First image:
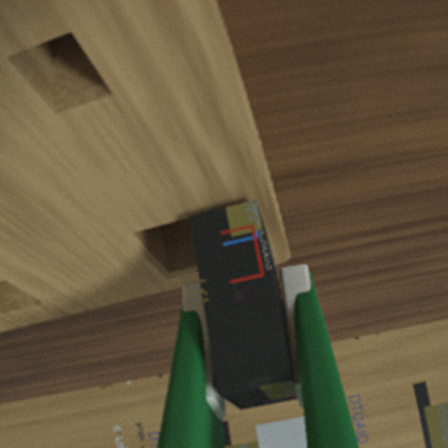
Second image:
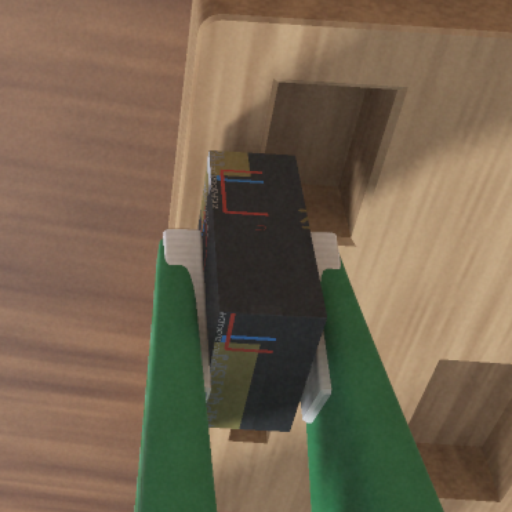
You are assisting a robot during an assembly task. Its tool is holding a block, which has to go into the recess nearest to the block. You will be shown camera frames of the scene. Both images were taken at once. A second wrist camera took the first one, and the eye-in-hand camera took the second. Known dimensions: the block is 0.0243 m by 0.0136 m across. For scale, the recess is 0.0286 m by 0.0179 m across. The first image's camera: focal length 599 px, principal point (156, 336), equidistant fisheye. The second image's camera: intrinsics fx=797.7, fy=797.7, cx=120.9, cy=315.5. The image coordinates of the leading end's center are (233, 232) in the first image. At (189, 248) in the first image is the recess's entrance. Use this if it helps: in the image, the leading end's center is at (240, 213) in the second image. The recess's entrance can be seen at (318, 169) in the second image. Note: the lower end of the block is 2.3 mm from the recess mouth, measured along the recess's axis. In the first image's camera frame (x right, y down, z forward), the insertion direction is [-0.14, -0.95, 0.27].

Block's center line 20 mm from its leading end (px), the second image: (249, 296)
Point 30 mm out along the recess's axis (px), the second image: (346, 296)
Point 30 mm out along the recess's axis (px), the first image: (211, 375)
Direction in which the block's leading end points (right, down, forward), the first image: [-0.13, -0.95, 0.28]
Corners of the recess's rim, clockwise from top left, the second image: (279, 85), (399, 93), (351, 241), (249, 234)
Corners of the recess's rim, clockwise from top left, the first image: (131, 235), (213, 213), (237, 260), (169, 276)
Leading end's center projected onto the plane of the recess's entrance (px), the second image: (239, 205)
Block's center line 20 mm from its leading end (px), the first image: (250, 320)

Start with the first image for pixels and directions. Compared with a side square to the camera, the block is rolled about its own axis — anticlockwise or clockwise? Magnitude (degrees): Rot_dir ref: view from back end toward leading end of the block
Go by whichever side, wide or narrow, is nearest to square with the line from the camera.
5.9° anticlockwise

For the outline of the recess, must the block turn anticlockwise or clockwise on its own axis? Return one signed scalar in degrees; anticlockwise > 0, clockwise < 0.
0.0

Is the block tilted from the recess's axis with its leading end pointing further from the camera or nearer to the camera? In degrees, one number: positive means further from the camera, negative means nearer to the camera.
0.9

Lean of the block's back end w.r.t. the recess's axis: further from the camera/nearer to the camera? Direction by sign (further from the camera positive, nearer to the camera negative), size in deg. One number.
-0.9

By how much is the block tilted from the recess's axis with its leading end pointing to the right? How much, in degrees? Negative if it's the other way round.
0.8

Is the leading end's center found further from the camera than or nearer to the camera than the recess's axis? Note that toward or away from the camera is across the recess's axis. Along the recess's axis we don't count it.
Nearer

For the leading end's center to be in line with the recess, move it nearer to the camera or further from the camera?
Further
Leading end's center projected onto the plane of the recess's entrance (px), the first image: (231, 222)
